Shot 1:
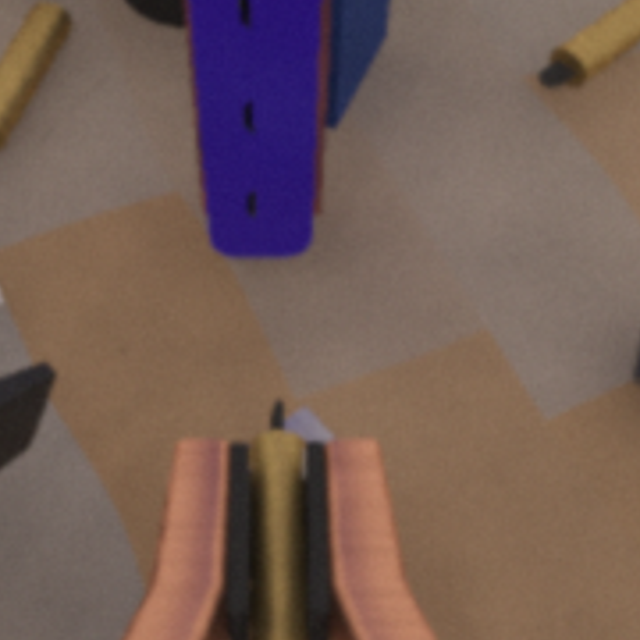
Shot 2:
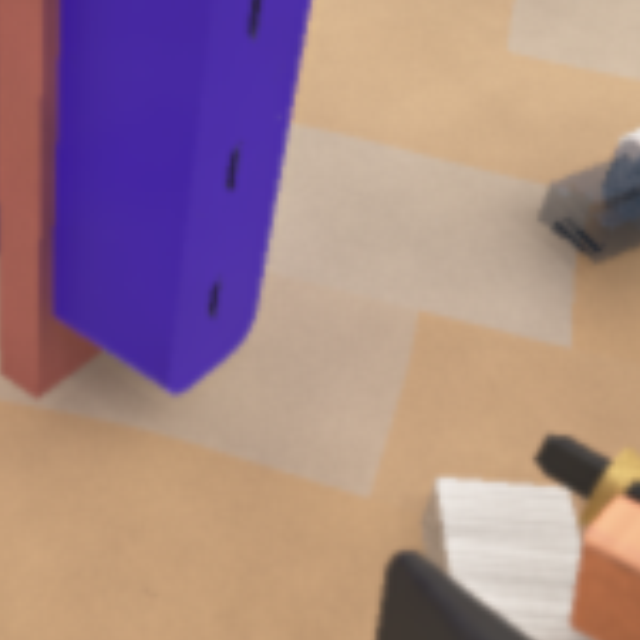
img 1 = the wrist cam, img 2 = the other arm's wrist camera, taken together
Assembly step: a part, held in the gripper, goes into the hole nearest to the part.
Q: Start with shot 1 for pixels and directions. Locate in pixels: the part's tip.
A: [275, 404]
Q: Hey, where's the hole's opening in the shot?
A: [251, 204]
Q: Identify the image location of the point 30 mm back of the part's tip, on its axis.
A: [278, 604]
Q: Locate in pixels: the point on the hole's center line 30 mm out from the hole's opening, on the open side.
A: [250, 361]
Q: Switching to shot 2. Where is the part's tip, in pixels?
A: [539, 448]
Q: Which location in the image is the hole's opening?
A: [213, 299]
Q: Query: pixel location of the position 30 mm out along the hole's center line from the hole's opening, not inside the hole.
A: [440, 435]
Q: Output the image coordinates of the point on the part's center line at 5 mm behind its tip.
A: [585, 475]
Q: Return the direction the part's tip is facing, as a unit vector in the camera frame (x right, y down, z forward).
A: [-0.71, -0.50, 0.49]
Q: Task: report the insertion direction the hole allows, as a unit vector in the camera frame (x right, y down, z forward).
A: [-0.71, -0.50, 0.50]
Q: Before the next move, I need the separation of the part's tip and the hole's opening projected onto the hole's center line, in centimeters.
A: 3.87 cm
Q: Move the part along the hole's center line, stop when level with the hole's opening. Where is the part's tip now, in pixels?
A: [235, 272]
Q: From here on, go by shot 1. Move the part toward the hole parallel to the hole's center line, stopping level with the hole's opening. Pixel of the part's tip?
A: [274, 196]
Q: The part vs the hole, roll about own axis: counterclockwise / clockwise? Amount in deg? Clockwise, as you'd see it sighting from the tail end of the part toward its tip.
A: Can't tell exactly from this view: probably between 22° clockwise and 7° counterclockwise. A closer look or another angle would help.
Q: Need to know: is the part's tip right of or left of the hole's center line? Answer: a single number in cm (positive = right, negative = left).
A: 0.36
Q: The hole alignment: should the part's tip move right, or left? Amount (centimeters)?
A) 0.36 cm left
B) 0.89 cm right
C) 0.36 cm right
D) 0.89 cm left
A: A
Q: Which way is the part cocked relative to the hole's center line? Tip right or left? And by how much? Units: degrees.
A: 0°
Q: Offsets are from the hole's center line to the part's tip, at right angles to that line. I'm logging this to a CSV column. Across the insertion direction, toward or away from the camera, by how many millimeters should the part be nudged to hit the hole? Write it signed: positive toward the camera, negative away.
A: -2.0
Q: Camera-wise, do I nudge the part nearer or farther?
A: farther
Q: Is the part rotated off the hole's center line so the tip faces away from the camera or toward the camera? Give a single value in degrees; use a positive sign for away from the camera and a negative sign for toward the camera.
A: 0
